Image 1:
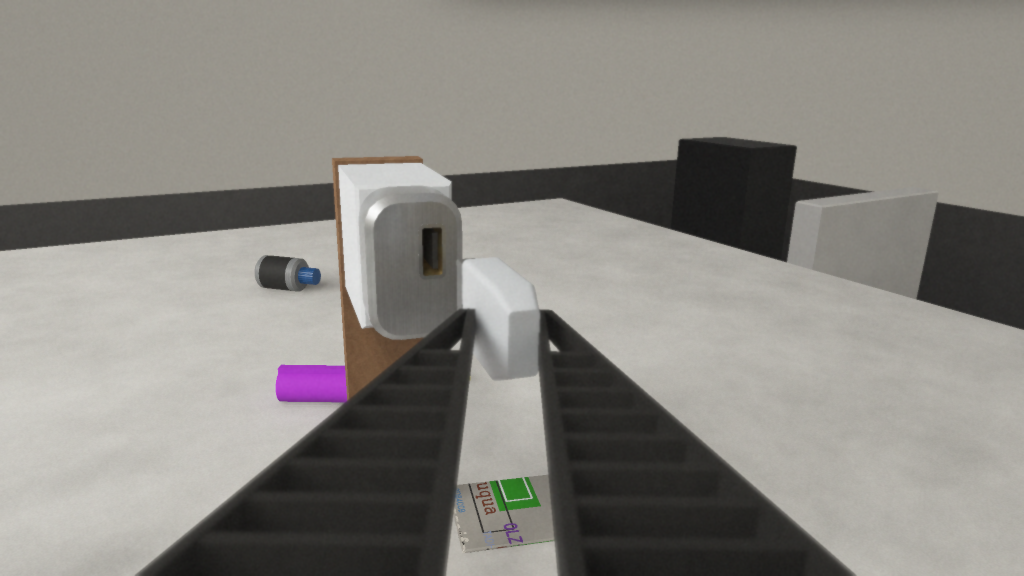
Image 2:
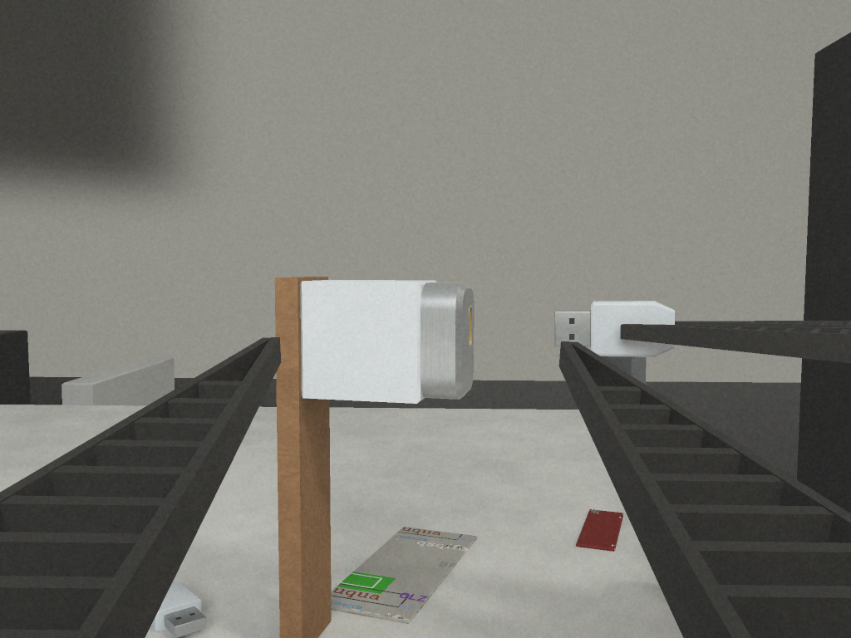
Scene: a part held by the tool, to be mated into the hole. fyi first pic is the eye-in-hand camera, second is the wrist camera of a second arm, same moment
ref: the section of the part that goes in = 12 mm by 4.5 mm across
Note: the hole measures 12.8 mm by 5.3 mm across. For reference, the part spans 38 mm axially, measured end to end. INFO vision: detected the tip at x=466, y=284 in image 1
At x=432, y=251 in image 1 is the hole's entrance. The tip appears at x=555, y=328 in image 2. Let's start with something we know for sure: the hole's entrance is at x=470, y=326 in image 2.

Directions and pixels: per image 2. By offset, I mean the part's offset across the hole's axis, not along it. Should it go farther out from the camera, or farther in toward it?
Farther in toward the camera, 1 mm.

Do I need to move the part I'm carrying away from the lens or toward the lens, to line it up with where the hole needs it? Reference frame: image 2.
I need to move it toward the lens.

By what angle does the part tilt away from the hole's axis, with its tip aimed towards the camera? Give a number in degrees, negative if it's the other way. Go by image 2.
-1
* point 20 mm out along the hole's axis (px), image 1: x=451, y=272
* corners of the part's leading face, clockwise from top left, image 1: x=456, y=259, x=476, y=257, x=476, y=309, x=457, y=310
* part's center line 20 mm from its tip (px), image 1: x=492, y=311
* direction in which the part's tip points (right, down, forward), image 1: [-0.31, -0.28, 0.91]
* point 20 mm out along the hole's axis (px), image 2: x=528, y=327
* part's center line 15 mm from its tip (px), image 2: x=600, y=328
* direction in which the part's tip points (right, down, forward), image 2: [-0.97, 0.00, 0.25]
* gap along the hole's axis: 29 mm
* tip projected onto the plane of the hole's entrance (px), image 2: x=471, y=326
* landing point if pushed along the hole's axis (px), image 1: x=436, y=252
